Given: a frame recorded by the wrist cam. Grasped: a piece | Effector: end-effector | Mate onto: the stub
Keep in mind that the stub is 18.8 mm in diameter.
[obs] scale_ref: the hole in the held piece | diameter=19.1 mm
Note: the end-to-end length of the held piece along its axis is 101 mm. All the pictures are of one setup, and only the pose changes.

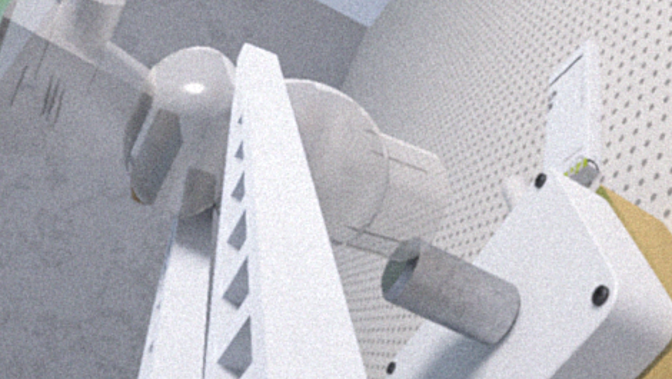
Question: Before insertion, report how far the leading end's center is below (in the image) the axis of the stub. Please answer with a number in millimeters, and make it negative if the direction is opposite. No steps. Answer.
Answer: -15.4
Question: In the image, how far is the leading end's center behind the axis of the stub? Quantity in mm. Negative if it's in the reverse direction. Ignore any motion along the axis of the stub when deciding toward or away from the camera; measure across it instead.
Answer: -8.5
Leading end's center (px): x=410, y=205

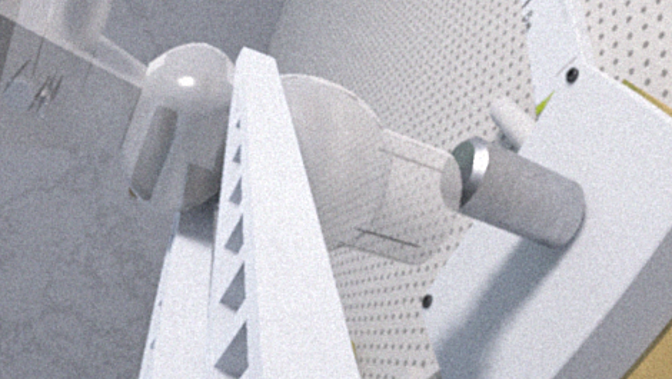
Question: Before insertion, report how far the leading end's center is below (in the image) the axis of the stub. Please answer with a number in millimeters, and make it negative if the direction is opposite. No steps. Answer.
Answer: 11.0
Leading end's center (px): x=426, y=208
